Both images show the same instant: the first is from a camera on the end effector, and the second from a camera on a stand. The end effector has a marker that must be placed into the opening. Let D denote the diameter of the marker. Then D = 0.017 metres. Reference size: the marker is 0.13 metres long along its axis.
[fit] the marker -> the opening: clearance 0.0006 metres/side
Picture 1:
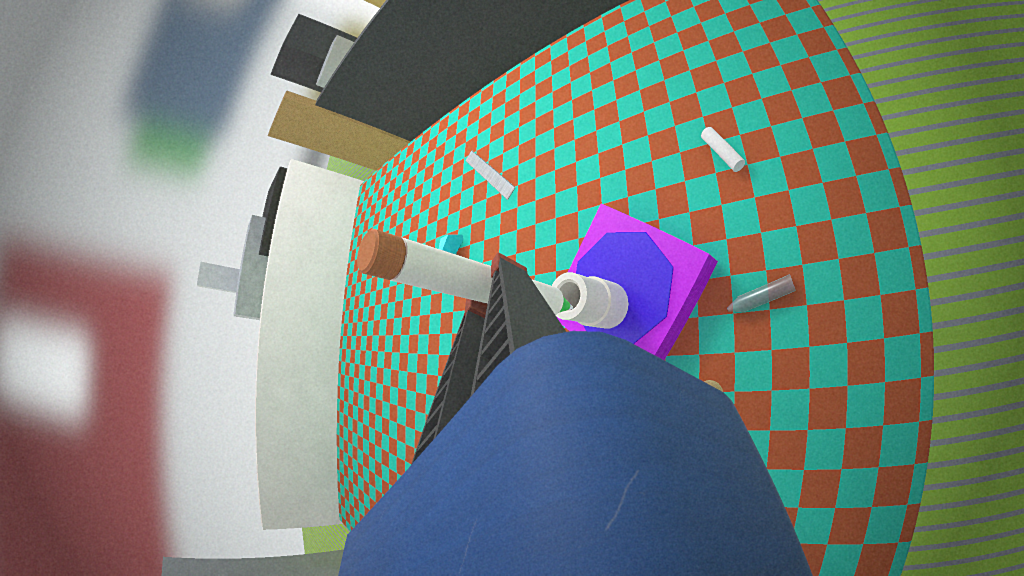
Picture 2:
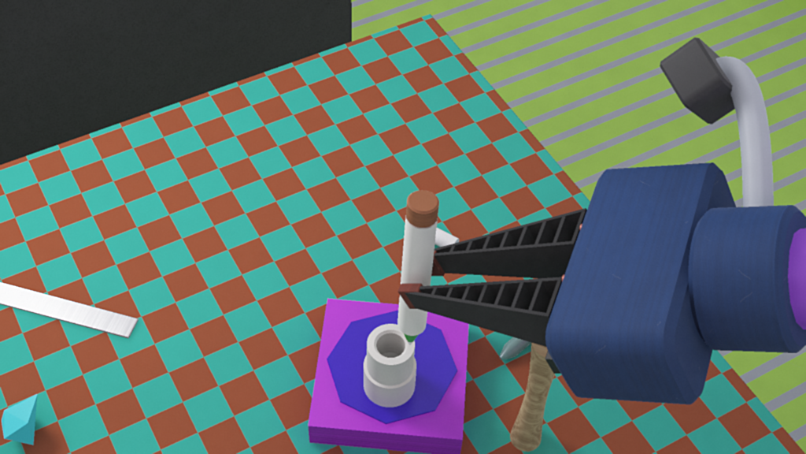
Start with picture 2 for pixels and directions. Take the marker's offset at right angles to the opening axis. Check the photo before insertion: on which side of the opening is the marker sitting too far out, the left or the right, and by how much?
The right, 11.8 mm
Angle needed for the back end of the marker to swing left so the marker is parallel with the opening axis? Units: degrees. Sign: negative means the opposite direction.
1
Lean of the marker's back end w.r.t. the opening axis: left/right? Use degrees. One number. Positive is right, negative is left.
1
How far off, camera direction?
3.2 mm too close to the camera.
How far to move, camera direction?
3.2 mm away from the camera.
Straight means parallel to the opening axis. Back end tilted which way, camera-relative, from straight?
Away from the camera.
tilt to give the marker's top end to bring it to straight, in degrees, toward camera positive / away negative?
+3°
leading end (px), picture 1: (571, 307)
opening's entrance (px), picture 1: (567, 295)
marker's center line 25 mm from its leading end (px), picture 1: (546, 300)
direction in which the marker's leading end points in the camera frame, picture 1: [0.69, 0.21, 0.69]
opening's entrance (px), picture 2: (390, 344)
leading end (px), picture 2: (409, 343)
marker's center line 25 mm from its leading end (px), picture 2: (412, 319)
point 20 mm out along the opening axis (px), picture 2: (391, 326)
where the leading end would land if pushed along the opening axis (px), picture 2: (409, 349)
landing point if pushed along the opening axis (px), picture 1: (578, 308)
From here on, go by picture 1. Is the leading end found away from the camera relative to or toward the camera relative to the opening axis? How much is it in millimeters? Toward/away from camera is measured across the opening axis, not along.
10.4 mm toward
